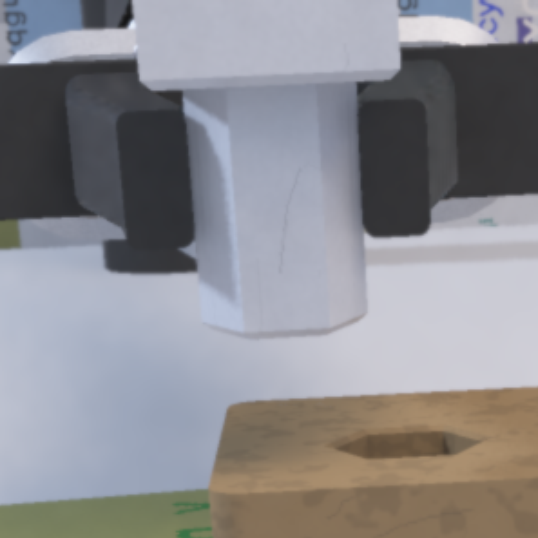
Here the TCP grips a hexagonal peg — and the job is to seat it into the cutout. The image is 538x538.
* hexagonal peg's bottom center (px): [285, 325]
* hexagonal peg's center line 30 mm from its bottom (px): [265, 26]
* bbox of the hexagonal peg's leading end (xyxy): [217, 313, 354, 339]
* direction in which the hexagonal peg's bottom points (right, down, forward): [0.04, 0.93, 0.36]
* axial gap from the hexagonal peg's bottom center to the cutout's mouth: 15 mm
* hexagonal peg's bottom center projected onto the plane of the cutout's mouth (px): [294, 465]
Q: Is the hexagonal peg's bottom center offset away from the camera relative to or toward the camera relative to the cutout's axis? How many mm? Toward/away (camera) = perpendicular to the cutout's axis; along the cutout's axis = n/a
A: toward, 9 mm
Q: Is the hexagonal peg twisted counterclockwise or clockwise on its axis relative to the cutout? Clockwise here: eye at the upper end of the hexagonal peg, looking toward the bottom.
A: counterclockwise
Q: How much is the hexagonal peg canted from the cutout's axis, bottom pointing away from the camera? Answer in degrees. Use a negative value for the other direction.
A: 2
